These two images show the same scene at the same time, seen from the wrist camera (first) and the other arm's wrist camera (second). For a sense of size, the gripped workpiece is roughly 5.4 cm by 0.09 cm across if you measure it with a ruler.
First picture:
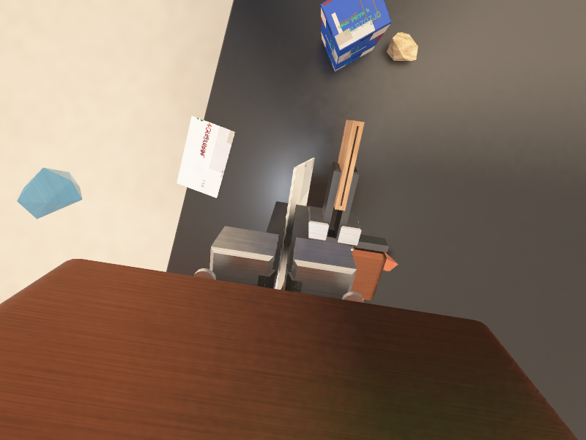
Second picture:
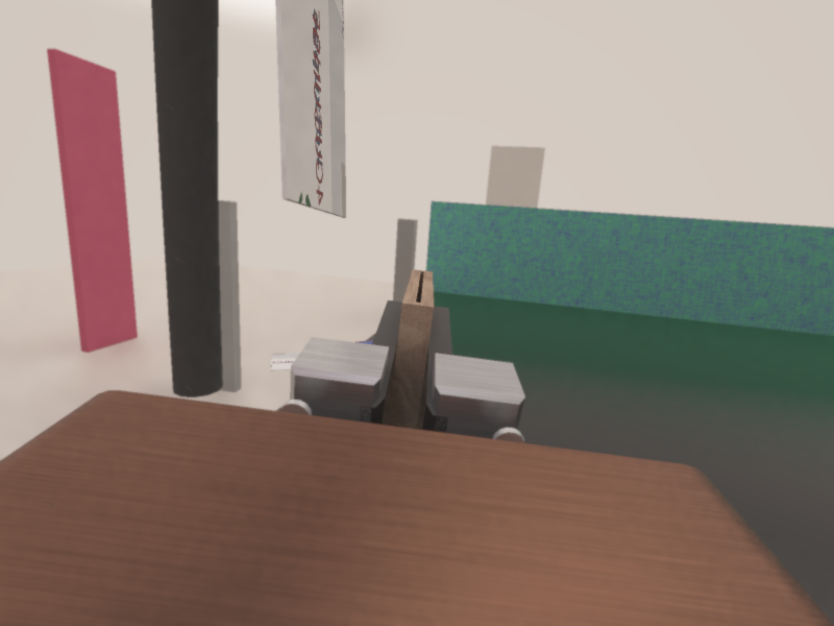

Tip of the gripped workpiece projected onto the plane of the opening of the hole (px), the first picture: (306, 193)
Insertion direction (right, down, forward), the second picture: [-0.13, 0.97, 0.23]
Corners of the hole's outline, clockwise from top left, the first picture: (356, 127), (358, 128), (341, 204), (340, 204)
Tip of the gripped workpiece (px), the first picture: (306, 200)
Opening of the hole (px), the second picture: (420, 283)
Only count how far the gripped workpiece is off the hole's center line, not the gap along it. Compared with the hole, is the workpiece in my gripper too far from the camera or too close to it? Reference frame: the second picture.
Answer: It's too close to the camera.
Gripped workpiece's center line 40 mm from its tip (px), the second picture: (318, 26)
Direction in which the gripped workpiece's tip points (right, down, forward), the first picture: [0.14, -0.24, 0.96]
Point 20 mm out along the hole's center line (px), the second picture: (429, 215)
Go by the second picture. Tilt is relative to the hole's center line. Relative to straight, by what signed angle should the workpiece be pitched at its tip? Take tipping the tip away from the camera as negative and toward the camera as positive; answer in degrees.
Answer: -5°
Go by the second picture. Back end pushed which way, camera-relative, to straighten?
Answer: Toward the camera.
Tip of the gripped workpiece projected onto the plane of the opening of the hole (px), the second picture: (317, 284)
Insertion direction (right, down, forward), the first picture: [0.04, -0.33, 0.94]
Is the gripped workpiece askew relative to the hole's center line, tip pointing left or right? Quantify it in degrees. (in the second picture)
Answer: Right, 6°
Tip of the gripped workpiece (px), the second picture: (322, 211)
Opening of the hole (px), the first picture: (348, 167)
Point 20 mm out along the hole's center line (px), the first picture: (353, 173)
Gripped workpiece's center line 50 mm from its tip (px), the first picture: (296, 218)
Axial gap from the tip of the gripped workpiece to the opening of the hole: 17.7 mm
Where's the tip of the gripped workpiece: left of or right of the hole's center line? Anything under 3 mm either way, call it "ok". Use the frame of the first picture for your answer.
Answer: Left
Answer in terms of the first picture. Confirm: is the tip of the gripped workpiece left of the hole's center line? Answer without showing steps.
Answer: Yes
